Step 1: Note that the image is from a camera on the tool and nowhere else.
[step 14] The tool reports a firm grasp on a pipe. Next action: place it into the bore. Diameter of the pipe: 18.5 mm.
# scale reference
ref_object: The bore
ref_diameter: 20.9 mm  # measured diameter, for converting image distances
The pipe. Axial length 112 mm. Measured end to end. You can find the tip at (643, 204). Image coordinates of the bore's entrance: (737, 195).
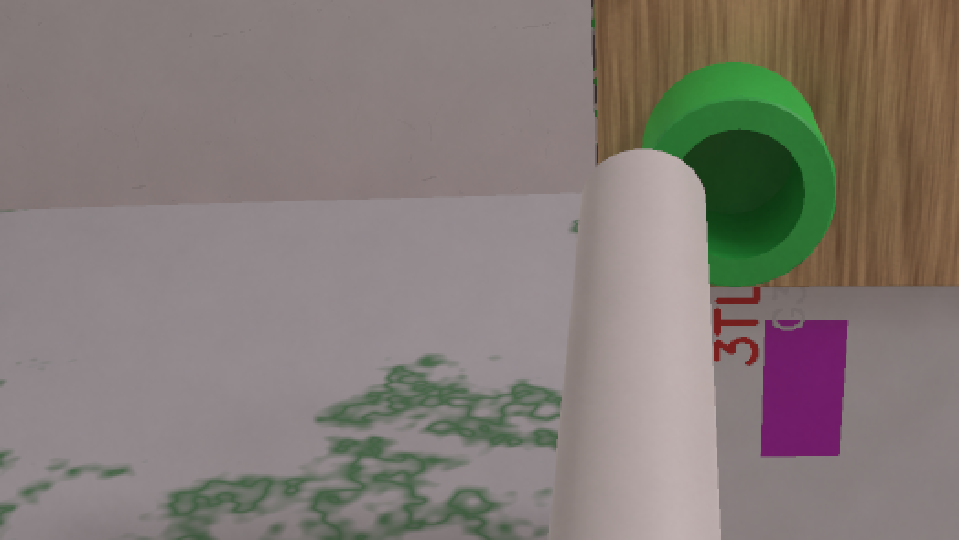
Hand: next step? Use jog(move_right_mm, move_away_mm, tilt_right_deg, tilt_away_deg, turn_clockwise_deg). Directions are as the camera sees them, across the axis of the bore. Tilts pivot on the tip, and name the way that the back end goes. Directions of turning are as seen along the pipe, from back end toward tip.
jog(14.3, 2.5, 0, -15, 0)
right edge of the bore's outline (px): (805, 192)
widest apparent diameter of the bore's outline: 135 px
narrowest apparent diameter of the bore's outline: 128 px
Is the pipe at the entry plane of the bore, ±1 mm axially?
no
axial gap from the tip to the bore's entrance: 10 mm
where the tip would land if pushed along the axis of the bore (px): (644, 185)
